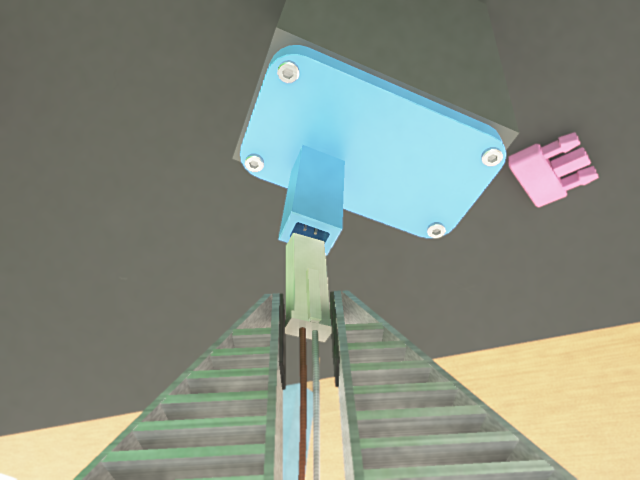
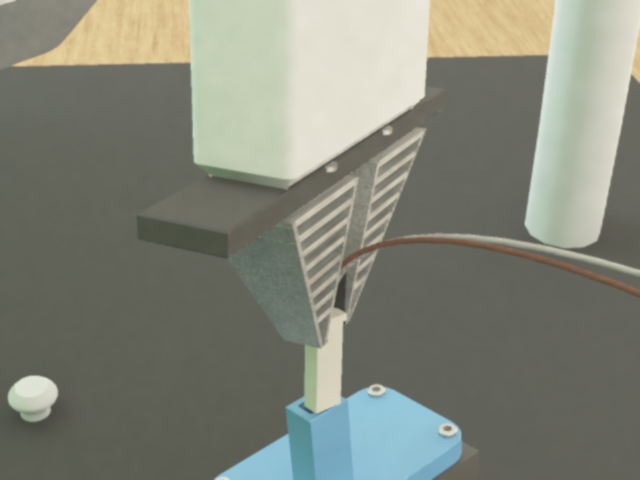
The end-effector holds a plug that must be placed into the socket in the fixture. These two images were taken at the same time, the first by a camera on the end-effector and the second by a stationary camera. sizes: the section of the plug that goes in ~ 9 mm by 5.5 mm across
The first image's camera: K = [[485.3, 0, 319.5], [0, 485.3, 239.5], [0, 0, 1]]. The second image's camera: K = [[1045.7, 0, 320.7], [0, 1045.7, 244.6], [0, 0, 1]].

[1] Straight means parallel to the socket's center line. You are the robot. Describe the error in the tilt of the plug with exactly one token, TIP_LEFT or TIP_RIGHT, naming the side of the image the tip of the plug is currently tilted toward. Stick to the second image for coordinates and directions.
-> TIP_LEFT
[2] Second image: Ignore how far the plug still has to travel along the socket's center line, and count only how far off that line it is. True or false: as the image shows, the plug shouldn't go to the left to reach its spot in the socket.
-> False
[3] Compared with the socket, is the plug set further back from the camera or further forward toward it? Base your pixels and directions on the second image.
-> Further forward
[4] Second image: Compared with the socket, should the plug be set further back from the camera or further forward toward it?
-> Further back
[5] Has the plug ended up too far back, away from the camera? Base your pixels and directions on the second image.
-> No
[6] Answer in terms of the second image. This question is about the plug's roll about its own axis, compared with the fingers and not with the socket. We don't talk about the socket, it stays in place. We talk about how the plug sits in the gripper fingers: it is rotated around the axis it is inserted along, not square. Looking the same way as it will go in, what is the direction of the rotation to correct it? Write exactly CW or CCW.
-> CCW
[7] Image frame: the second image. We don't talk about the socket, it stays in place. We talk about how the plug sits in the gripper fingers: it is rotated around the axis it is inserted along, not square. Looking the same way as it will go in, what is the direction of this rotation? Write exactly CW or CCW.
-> CW
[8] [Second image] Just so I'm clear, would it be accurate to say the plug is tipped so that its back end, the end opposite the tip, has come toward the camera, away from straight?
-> No
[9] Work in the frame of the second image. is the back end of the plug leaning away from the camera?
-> yes
